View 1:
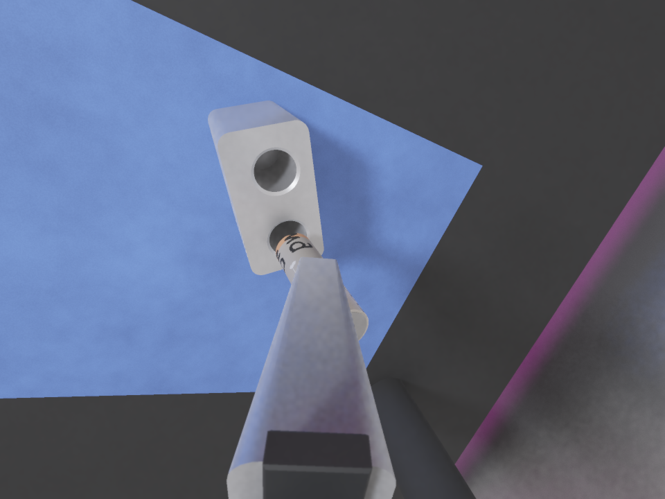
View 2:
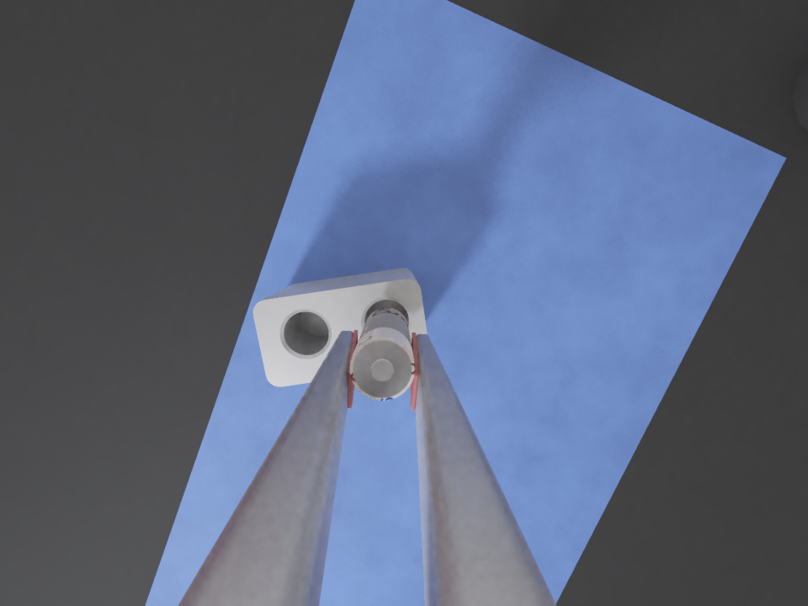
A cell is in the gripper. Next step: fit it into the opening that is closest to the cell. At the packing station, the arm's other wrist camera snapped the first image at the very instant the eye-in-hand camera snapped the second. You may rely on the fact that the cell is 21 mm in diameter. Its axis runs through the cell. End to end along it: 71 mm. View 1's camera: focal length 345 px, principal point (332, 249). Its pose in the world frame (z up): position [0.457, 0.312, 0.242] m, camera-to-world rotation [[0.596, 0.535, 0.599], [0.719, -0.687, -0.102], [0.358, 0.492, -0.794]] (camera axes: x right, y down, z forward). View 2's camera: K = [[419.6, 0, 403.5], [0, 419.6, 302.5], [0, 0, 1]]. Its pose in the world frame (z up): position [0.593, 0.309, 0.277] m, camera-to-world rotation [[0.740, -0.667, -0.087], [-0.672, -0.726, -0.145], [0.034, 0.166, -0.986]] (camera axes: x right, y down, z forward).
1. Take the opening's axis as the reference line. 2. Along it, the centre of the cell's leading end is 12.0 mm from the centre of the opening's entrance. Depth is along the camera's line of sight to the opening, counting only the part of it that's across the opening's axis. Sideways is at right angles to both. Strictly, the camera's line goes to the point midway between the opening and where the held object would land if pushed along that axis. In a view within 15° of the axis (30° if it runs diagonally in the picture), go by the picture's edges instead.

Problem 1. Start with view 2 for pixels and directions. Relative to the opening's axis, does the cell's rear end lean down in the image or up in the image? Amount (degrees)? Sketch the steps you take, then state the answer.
Leading end at (386, 328)
50 mm back along its center line: (384, 354)
If it were straight, that would be at (385, 359)
The difference has a component of 5.5 px up in the image
At about 2.63 px/mm, that's 5.5 / 2.63 = 2.1 mm
Its rear end leans asin(2.1 / 50) = 2° that way, so its leading end points down in the image
=> 2° up
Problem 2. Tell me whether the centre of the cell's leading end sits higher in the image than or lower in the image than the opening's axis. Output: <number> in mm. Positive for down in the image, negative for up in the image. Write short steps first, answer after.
Leading end at (386, 328), opening at (386, 322)
Gap along the axis ≈ 12.0 mm
Pushed straight in, it lands at (386, 323)
Its miss has a component of 1.2 px down in the image
Scale that way ≈ 1.91 px/mm
Offset = 1.2 / 1.91 = 0.6 mm
=> 0.6
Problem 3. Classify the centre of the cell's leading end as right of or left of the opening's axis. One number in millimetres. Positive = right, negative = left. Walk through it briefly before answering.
Leading end at (386, 328), opening at (386, 322)
Gap along the axis ≈ 12.0 mm
Pushed straight in, it lands at (386, 323)
Its miss has a component of 0.0 px right
Scale that way ≈ 1.95 px/mm
Offset = 0.0 / 1.95 = 0.0 mm
=> 0.0
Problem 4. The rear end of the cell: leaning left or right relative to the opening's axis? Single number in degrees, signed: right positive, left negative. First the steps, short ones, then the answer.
Leading end at (386, 328)
50 mm back along its center line: (384, 354)
If it were straight, that would be at (385, 359)
The difference has a component of 1.7 px left
At about 2.73 px/mm, that's 1.7 / 2.73 = 0.6 mm
Its rear end leans asin(0.6 / 50) = 1° that way, so its leading end points right
=> -1
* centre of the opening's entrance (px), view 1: (289, 239)
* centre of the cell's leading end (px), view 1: (293, 249)
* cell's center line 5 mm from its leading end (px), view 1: (296, 253)
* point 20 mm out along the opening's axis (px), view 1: (298, 256)
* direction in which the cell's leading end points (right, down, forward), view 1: [-0.40, -0.47, 0.79]
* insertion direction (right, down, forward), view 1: [-0.36, -0.49, 0.79]
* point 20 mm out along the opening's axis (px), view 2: (386, 331)
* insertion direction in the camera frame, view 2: [-0.03, -0.17, 0.99]
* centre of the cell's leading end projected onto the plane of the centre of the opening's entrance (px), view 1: (288, 239)
